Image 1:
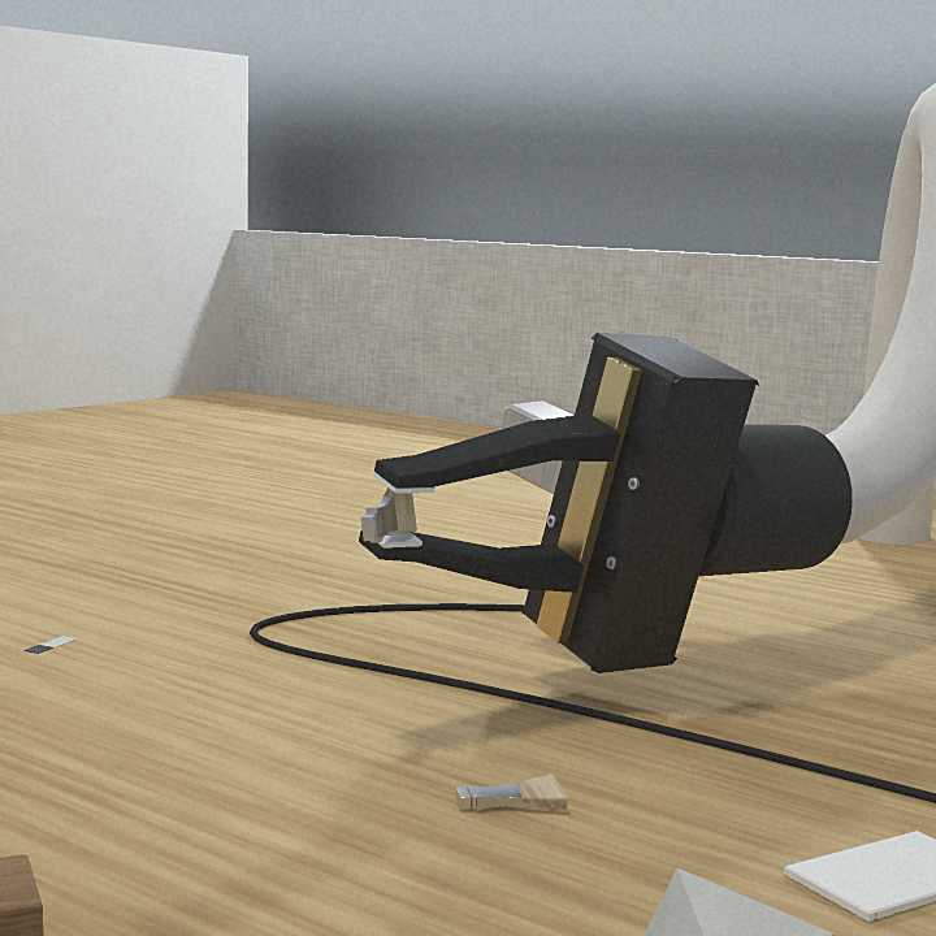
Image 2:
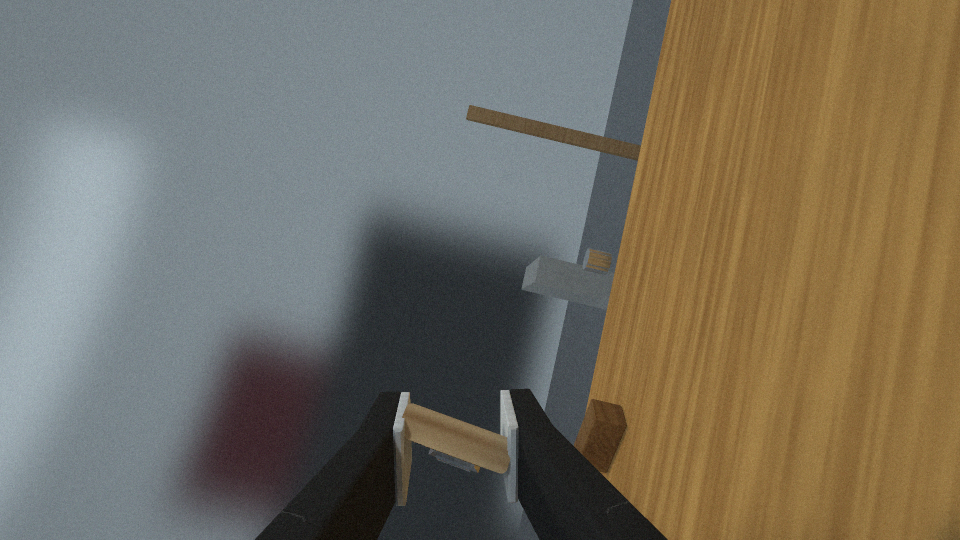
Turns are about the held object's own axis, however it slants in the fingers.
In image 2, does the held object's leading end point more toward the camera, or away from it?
Away

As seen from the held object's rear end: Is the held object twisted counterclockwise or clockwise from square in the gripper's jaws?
Clockwise
